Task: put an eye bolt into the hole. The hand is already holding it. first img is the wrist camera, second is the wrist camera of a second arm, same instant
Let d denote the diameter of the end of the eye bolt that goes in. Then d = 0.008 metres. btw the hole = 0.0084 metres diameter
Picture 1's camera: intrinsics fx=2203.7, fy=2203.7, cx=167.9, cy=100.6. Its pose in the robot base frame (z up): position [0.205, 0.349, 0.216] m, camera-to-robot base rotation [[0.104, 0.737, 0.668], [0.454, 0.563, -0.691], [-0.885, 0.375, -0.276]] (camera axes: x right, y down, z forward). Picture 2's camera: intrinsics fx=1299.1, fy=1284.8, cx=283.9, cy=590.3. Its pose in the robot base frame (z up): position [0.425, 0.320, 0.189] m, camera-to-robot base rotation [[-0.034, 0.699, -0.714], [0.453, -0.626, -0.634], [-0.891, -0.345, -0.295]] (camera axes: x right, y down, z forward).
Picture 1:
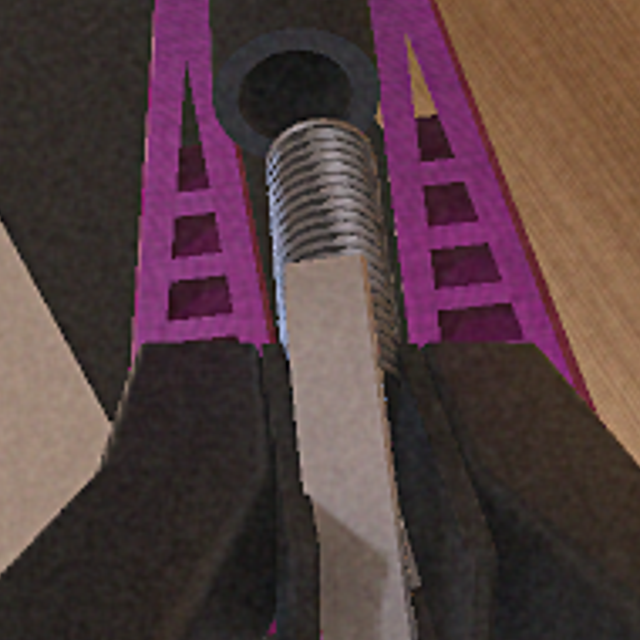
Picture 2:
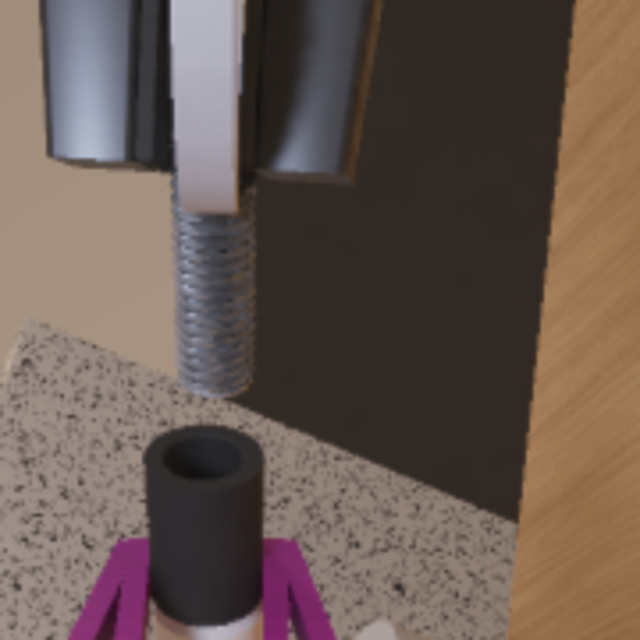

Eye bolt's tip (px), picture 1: [320, 158]
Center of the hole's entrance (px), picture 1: [296, 96]
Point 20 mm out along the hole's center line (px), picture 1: [312, 273]
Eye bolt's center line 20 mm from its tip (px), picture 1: [341, 350]
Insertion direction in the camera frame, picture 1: [-0.01, -0.61, 0.79]
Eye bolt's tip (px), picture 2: [215, 379]
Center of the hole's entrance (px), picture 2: [203, 456]
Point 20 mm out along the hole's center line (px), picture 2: [198, 284]
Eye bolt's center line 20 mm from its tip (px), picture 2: [212, 191]
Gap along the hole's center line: 9 mm
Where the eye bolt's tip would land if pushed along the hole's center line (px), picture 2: [216, 451]
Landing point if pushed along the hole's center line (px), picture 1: [312, 84]
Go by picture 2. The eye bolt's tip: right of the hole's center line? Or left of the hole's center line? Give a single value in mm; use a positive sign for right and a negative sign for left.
1
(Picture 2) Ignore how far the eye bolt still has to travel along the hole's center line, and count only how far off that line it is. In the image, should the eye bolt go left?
Yes
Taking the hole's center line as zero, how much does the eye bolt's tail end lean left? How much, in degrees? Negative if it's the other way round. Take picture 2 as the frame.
0
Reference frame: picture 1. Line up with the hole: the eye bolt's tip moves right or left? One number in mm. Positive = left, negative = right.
1
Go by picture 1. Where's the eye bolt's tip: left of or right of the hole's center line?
Right
